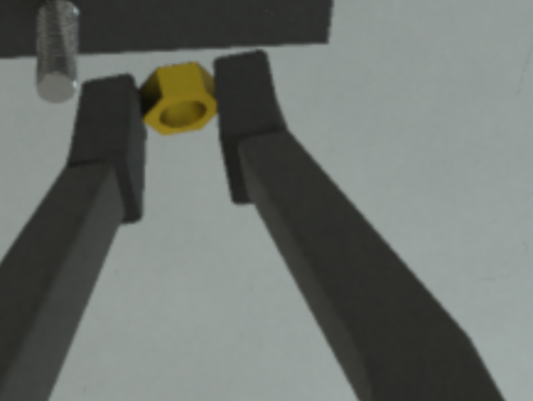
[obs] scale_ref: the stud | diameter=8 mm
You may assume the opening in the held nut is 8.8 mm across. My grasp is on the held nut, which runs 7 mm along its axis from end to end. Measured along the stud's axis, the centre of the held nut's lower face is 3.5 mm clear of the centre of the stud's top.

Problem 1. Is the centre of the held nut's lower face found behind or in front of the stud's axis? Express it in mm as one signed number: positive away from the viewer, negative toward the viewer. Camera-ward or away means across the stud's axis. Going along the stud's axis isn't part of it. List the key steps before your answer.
Leading end at (175, 83), stud at (56, 89)
Gap along the axis ≈ 3.5 mm
Pushed straight on, it lands at (174, 70)
Its miss has a component of 15.4 px toward the viewer
Scale that way ≈ 3.94 px/mm
Offset = 15.4 / 3.94 = 3.9 mm
So: -3.9
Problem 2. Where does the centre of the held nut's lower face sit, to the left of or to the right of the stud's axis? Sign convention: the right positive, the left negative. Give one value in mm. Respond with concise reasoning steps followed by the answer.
Leading end at (175, 83), stud at (56, 89)
Gap along the axis ≈ 3.5 mm
Pushed straight on, it lands at (174, 70)
Its miss has a component of 118.4 px to the right
Scale that way ≈ 5.4 px/mm
Offset = 118.4 / 5.4 = 21.9 mm
So: 21.9
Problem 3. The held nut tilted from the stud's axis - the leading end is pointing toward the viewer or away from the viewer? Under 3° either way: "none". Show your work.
If it were straight, the held nut would be seen about 44° from end-on
It's seen about 57° from end-on
Its rear end leans 57 - 44 = 13° away from the viewer, so its leading end points toward the viewer
So: Toward
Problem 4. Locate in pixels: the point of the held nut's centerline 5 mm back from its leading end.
(181, 105)
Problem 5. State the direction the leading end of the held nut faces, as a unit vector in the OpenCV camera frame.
[-0.19, -0.82, 0.54]
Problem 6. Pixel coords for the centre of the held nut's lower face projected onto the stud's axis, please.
(56, 102)
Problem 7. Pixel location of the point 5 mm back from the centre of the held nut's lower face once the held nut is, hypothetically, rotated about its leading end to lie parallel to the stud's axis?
(177, 102)
